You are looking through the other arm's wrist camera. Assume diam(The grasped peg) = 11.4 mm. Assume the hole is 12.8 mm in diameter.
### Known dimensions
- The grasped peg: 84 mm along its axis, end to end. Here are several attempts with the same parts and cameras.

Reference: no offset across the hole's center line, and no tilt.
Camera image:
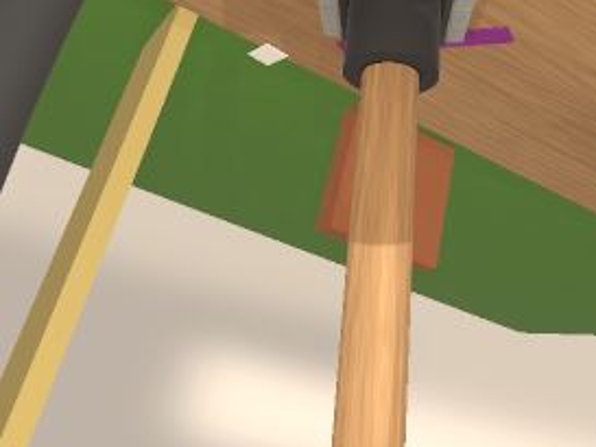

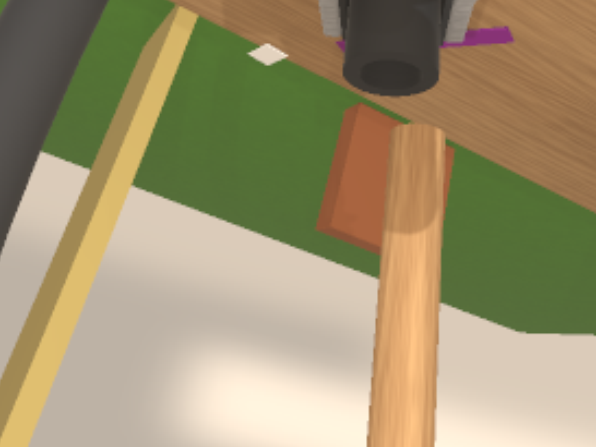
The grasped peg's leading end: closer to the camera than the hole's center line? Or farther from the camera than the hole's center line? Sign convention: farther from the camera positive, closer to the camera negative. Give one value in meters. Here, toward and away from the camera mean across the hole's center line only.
0.010

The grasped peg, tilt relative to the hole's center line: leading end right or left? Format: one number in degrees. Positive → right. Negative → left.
1

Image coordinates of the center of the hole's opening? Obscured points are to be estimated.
(390, 75)

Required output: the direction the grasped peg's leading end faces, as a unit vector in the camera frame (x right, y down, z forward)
[0.12, -0.89, 0.44]

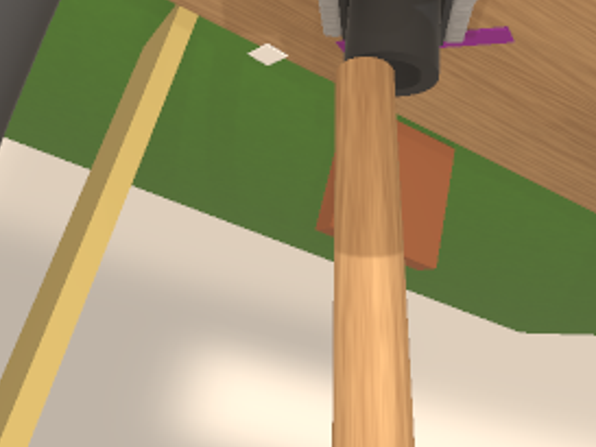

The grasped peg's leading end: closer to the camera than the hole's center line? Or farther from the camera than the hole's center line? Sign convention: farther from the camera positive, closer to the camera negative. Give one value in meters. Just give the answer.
-0.003

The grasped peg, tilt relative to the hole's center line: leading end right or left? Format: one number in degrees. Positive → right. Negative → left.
-5

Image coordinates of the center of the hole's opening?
(390, 75)

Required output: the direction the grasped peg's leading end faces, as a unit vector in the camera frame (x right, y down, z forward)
[0.02, -0.82, 0.57]
